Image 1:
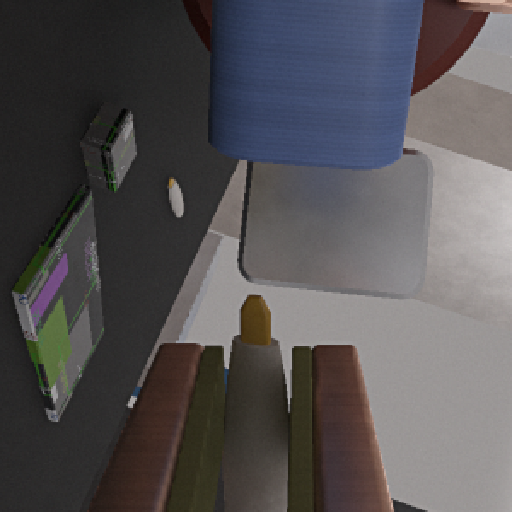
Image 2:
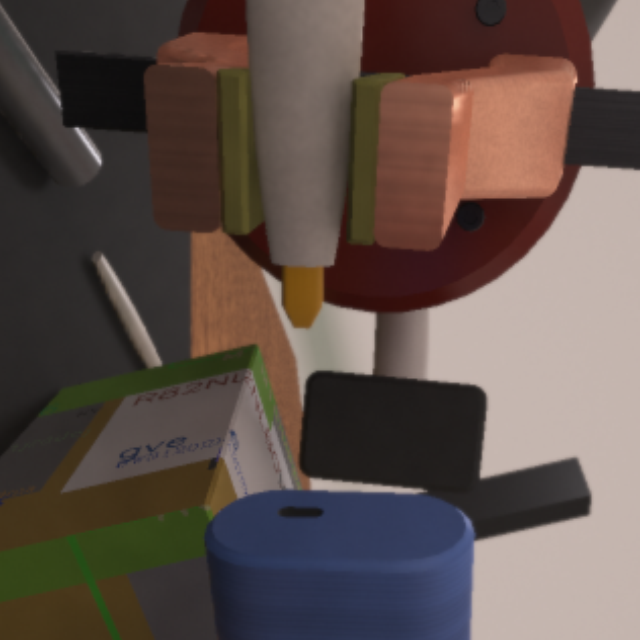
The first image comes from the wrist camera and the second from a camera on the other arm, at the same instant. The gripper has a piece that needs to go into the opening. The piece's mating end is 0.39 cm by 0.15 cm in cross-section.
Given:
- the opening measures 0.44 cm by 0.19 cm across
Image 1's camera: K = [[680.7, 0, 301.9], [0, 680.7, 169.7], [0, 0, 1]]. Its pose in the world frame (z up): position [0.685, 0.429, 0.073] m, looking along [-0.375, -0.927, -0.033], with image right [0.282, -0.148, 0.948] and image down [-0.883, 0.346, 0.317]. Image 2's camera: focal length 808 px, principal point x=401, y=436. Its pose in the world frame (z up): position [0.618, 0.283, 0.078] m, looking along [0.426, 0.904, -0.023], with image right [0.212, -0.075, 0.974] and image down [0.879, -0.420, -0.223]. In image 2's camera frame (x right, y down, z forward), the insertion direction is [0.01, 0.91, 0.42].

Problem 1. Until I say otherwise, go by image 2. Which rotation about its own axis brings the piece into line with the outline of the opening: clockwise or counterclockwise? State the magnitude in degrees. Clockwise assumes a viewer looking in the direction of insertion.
Clockwise, 12 degrees

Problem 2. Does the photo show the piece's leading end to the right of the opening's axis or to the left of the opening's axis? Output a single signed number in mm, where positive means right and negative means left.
1.3

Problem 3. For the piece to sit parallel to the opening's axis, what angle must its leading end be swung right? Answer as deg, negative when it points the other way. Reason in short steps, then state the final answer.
Leading end at x=301, y=327
20 mm back along its center line: x=304, y=107
If it were straight, that would be at x=288, y=107
The difference has a component of 15.7 px right
At about 11.52 px/mm, that's 15.7 / 11.52 = 1.4 mm
Its back end leans asin(1.4 / 20) = 4° that way, so its leading end points left
Answer: 4

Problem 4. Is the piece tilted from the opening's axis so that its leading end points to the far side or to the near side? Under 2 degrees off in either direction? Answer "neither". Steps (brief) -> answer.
If it were straight, the piece would be seen about 73° from end-on
It's seen about 72° from end-on
Its back end leans 73 - 72 = 1° to the near side, so its leading end points to the far side
Answer: neither

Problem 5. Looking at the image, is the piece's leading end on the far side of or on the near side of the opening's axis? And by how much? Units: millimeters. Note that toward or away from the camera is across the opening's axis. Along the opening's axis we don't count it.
Far side, 10.3 mm

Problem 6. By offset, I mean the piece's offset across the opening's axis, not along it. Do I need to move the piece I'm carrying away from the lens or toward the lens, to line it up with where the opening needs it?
I need to move it toward the lens.
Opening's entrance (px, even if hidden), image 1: x=274, y=151
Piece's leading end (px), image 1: x=255, y=296
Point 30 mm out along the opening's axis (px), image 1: x=260, y=350
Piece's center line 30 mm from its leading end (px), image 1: x=258, y=487
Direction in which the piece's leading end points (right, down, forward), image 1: [0.01, -0.93, -0.36]
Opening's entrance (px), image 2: x=300, y=512
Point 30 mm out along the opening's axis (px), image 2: x=277, y=180
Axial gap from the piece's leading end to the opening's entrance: 14.8 mm
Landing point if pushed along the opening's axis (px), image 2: x=310, y=462
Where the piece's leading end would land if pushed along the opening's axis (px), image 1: x=262, y=181

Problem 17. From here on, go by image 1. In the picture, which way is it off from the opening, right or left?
left

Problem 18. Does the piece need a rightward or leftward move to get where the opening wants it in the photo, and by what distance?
Rightward, 1.2 mm
